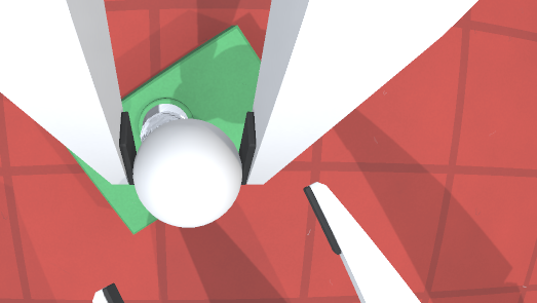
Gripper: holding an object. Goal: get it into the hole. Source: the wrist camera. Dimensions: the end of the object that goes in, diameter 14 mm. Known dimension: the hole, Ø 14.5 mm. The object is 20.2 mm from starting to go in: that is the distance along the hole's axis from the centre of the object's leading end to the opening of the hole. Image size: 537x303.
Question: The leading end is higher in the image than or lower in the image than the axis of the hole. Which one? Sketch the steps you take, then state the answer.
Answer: Leading end at [166, 135], hole at [165, 126]
Gap along the axis ≈ 20.2 mm
Pushed straight in, it lands at [168, 121]
Its miss has a component of 5.5 px toward the top of the picture
Scale that way ≈ 3.2 px/mm
Offset = 5.5 / 3.2 = 1.7 mm
=> Higher
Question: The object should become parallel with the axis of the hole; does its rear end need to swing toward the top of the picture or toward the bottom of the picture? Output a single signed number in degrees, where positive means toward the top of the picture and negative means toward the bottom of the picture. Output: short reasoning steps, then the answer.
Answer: Leading end at [166, 135]
30 mm back along its center line: [188, 174]
If it were straight, that would be at [159, 167]
The difference has a component of 8.4 px toward the bottom of the picture
At about 4.62 px/mm, that's 8.4 / 4.62 = 1.8 mm
Its rear end leans asin(1.8 / 30) = 3° that way, so its leading end points toward the top of the picture
=> +3
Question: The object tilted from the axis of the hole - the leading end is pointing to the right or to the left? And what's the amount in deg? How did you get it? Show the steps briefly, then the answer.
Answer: Leading end at [166, 135]
30 mm back along its center line: [188, 174]
If it were straight, that would be at [159, 167]
The difference has a component of 28.7 px to the right
At about 4.83 px/mm, that's 28.7 / 4.83 = 5.9 mm
Its rear end leans asin(5.9 / 30) = 11° that way, so its leading end points to the left
=> Left, 11°
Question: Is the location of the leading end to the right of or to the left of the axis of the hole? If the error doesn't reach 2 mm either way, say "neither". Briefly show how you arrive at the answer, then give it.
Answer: Leading end at [166, 135], hole at [165, 126]
Gap along the axis ≈ 20.2 mm
Pushed straight in, it lands at [168, 121]
Its miss has a component of 2.9 px to the right
Scale that way ≈ 3.29 px/mm
Offset = 2.9 / 3.29 = 0.9 mm
=> neither
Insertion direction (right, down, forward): [0.00, -0.40, 0.92]
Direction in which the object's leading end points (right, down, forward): [-0.20, -0.45, 0.87]
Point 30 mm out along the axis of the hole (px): [160, 151]
